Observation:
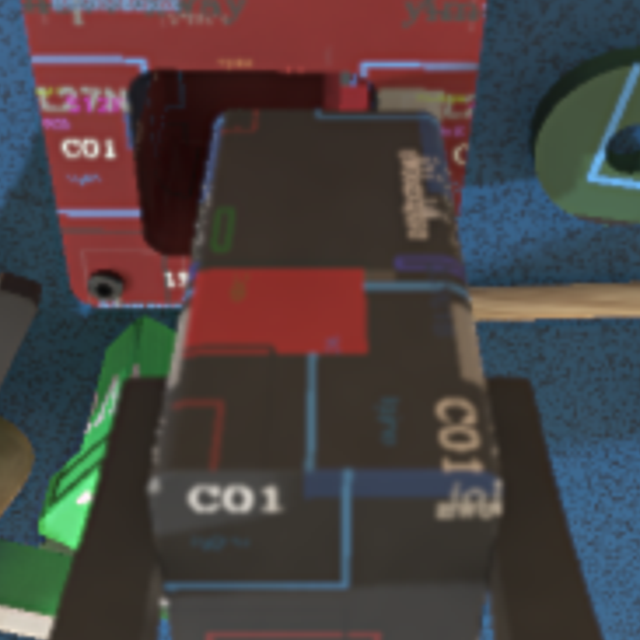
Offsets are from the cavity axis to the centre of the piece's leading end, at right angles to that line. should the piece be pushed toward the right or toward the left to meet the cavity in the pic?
toward the left

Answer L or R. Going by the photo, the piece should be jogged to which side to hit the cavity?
L

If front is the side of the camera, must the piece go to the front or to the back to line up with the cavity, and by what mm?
To the front, 3.9 mm.

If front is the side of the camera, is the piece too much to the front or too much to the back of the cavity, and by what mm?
Too much to the back, 3.9 mm.

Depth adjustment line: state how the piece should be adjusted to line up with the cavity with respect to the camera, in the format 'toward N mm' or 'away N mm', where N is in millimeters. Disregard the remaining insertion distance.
toward 3.9 mm

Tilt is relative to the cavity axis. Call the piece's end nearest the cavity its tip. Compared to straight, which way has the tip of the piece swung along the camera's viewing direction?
Away from the camera
